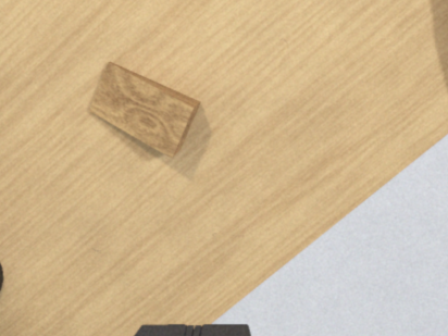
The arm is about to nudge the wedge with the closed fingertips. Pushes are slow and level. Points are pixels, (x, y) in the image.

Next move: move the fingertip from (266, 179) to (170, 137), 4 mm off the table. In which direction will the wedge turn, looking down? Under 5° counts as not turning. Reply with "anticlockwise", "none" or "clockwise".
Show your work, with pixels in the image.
In the image, it goes mostly left.
The center of mass is at (153, 113).
The push's line passes below the center of mass.
Pushing left, below the center of mass, turns it clockwise.
Answer: clockwise
